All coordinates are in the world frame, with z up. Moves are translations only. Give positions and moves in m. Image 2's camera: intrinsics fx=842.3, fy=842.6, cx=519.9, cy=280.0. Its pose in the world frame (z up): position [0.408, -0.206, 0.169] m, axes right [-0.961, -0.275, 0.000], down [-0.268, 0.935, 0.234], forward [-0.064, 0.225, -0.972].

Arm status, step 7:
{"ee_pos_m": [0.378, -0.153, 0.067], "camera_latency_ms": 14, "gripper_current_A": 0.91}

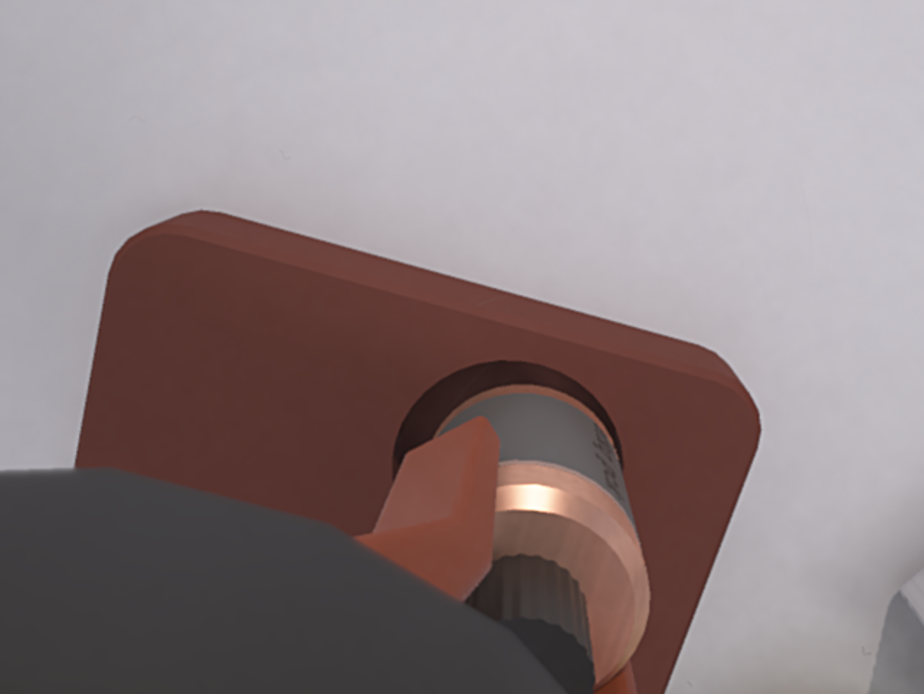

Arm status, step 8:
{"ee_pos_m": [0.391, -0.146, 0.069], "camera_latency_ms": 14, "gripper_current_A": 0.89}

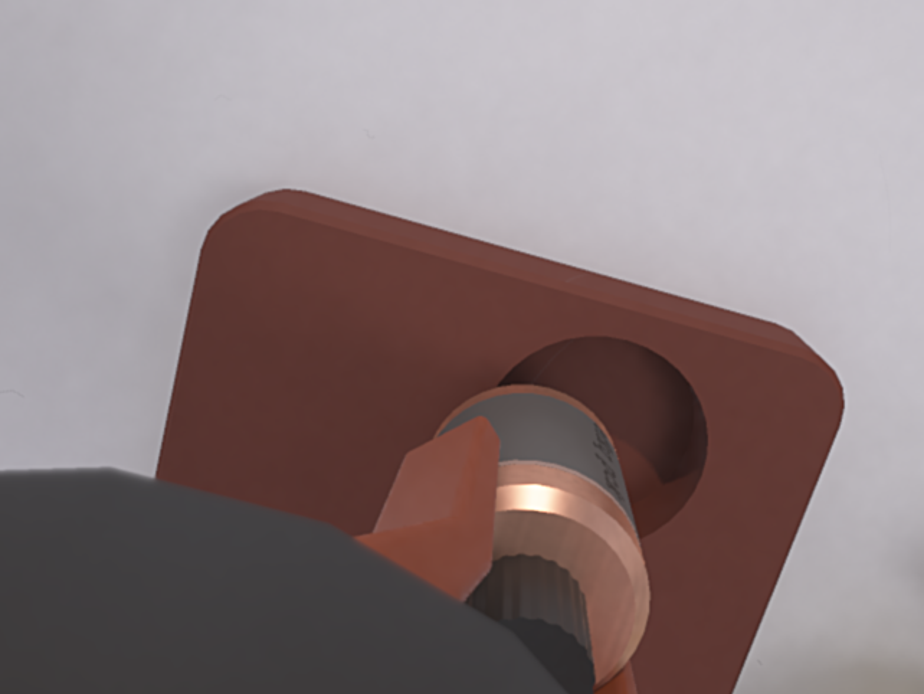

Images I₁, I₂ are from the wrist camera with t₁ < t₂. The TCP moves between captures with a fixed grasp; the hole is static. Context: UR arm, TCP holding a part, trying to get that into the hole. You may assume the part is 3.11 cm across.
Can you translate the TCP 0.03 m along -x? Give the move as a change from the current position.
[-0.030, 0.000, 0.000]
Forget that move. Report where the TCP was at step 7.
[0.378, -0.153, 0.067]
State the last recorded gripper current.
0.89 A
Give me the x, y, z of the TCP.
[0.391, -0.146, 0.069]
